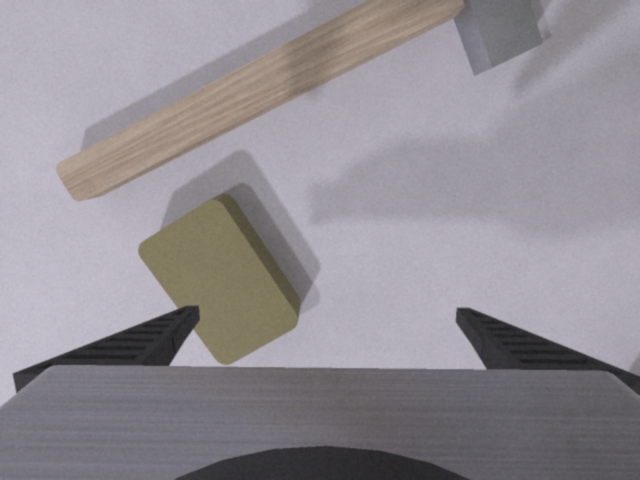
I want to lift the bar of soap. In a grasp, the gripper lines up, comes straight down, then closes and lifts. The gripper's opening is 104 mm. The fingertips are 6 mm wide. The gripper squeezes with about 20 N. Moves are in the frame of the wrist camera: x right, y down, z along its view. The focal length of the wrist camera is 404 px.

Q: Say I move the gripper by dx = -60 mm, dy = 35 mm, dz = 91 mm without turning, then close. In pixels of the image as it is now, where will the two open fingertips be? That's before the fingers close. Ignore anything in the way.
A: (148, 342) and (312, 343)

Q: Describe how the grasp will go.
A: It slips out as the fingers close.

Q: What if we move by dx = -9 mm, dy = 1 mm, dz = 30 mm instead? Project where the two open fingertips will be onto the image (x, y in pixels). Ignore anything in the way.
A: (198, 303) and (414, 305)

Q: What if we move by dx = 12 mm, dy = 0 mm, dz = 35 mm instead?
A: (244, 300) and (455, 301)
